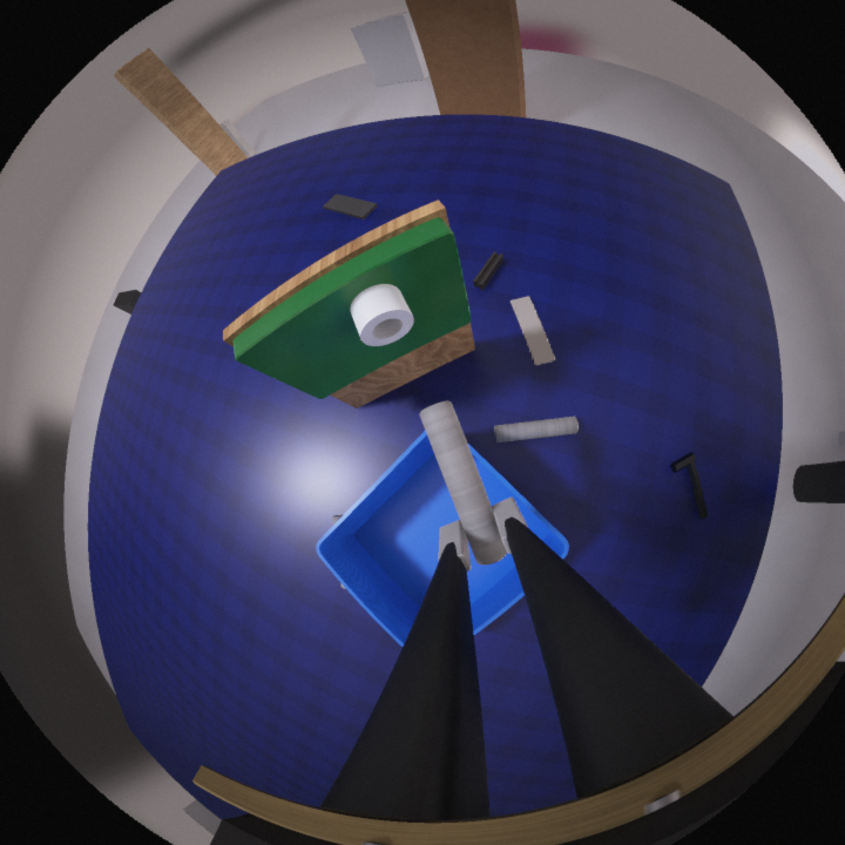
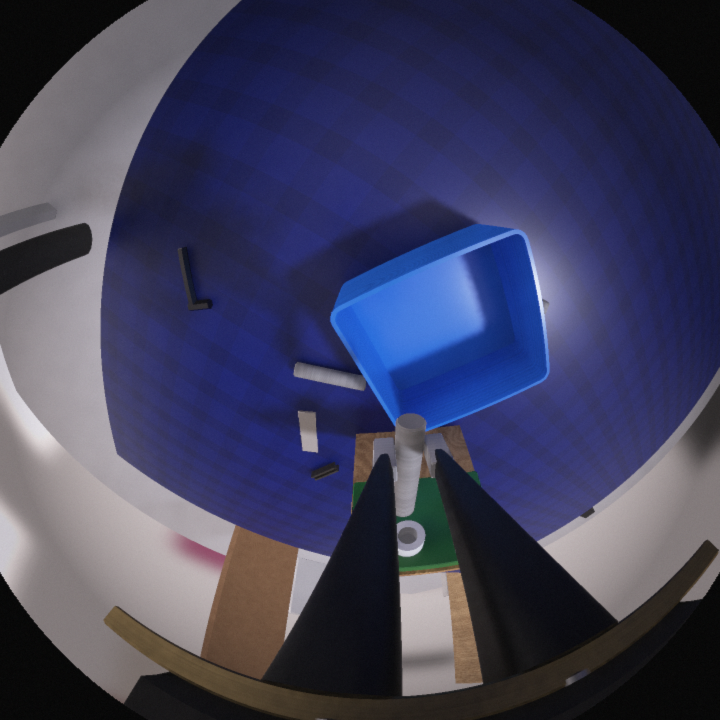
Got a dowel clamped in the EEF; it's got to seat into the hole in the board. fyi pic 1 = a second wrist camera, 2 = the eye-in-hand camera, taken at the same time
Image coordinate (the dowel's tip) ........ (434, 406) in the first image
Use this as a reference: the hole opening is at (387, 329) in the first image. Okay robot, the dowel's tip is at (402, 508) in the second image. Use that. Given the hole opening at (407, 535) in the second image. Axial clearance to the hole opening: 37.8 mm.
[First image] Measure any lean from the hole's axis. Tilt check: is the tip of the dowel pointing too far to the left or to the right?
right
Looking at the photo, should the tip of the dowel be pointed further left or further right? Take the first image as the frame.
It should be pointed further left.
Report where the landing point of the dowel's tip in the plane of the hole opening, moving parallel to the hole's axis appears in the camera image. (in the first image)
(398, 328)
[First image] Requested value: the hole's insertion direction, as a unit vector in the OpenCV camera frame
[-0.39, -0.89, 0.25]
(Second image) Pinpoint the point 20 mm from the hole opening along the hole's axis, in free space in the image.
(408, 524)
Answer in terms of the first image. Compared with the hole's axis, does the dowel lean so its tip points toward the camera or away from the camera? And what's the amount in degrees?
9° toward
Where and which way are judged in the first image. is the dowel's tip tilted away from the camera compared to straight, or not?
no
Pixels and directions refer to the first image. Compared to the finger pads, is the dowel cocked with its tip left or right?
right
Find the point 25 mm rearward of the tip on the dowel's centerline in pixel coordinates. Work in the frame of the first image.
(459, 469)
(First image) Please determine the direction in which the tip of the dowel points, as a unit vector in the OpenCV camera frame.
[-0.36, -0.93, 0.10]
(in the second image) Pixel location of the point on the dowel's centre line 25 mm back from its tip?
(405, 480)
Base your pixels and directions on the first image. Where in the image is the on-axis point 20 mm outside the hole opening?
(405, 368)
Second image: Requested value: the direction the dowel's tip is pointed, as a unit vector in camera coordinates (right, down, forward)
[0.04, 0.92, 0.38]
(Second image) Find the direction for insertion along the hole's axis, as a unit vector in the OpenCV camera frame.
[0.11, 0.85, 0.51]
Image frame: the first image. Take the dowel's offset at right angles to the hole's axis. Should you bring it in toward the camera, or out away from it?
In toward the camera
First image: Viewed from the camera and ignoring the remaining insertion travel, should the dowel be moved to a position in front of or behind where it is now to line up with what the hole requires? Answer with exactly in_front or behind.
in_front
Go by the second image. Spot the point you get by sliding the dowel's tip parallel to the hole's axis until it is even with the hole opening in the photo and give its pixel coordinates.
(401, 531)
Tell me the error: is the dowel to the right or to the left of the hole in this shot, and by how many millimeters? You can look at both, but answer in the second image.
To the left, 4.3 millimeters
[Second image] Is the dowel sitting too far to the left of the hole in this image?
Yes
